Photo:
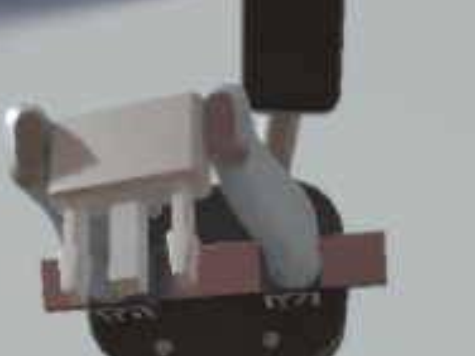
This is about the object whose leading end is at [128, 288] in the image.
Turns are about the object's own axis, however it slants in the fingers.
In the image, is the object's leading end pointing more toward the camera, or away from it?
toward
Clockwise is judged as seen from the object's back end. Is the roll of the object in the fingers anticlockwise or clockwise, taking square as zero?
clockwise
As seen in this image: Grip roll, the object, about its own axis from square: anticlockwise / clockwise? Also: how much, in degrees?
6° anticlockwise
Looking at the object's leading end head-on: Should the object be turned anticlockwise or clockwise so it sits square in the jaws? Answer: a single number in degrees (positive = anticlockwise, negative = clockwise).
-6
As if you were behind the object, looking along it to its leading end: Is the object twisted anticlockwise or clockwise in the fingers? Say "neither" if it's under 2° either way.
clockwise
